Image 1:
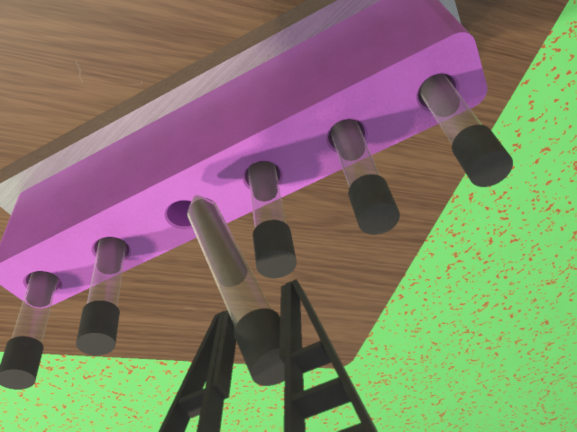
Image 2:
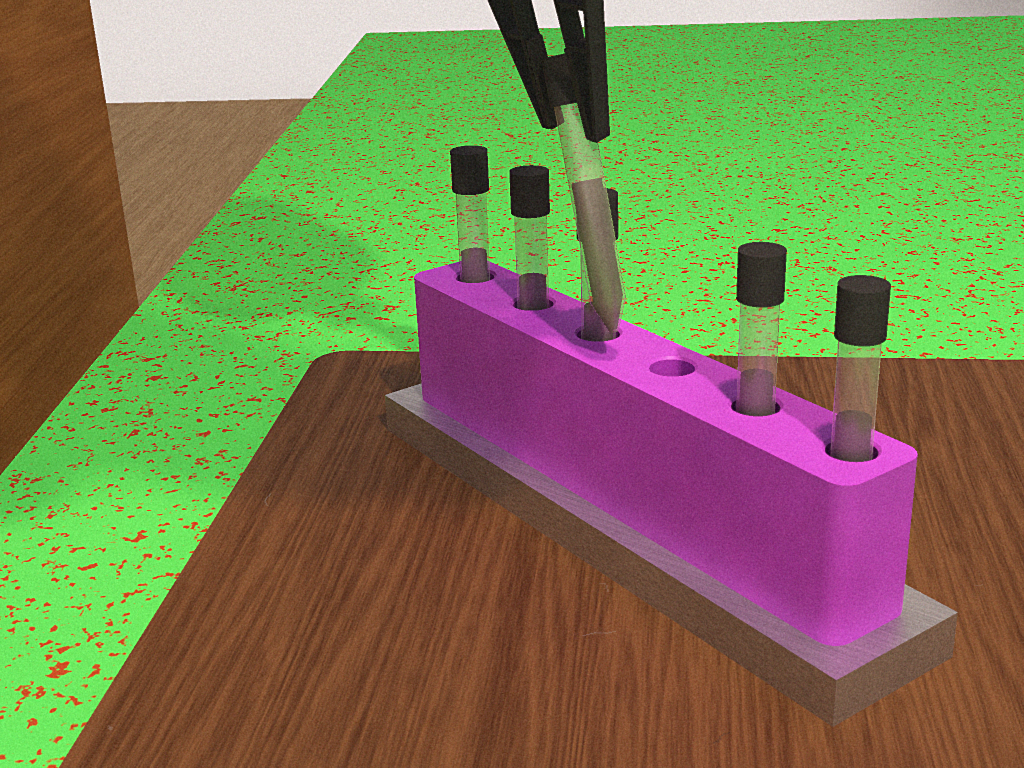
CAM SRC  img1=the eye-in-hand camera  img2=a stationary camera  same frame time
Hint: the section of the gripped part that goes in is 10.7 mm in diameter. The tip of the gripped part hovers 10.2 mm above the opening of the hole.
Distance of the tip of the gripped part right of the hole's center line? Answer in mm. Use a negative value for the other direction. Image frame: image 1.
4.3

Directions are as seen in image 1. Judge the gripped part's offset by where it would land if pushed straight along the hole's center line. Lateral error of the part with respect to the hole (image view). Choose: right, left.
Right

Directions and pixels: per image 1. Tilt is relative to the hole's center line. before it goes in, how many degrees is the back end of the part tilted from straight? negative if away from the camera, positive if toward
+9°

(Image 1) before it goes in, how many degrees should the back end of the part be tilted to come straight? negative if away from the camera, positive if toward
-9°

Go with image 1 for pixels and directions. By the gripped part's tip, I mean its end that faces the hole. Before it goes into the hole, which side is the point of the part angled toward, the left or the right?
It's angled toward the left.

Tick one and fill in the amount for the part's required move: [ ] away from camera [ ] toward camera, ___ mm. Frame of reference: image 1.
Away from camera, 16.9 mm

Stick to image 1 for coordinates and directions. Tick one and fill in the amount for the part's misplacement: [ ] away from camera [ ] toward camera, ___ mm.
Toward camera, 16.9 mm
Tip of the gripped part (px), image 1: (196, 198)
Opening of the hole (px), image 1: (184, 215)
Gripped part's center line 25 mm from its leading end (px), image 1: (214, 236)
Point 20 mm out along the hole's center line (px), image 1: (183, 251)
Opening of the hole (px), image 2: (672, 366)
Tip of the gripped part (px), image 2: (614, 331)
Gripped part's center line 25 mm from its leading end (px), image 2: (599, 249)
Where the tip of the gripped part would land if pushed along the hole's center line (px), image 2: (614, 362)
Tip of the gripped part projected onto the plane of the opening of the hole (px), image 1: (196, 180)
